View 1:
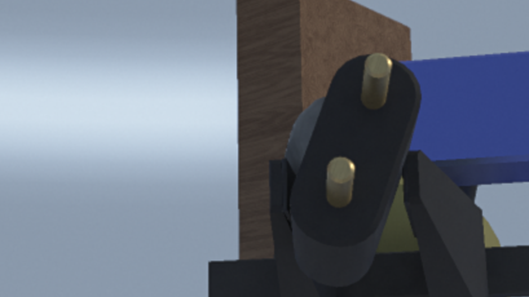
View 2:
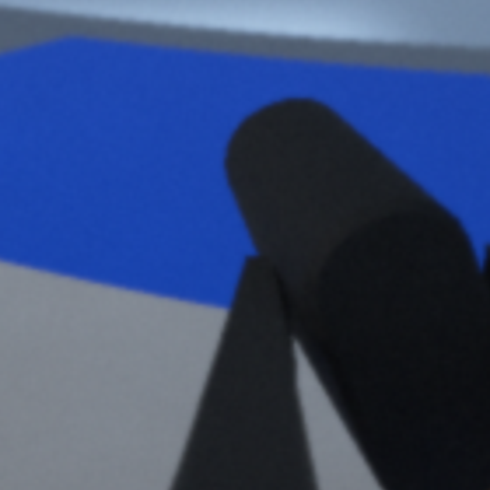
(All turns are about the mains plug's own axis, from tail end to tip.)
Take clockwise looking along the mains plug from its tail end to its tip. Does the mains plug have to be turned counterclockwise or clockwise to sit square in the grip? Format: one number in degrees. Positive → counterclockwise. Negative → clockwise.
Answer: -21

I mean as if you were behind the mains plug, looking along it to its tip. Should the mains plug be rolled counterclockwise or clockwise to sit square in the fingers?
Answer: clockwise

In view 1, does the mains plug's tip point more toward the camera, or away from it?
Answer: toward

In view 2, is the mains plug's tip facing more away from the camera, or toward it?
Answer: away

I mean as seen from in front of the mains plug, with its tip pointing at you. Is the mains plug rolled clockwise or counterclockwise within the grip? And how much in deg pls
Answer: clockwise, 21°

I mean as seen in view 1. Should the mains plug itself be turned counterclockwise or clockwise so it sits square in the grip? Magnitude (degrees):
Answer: counterclockwise, 21°
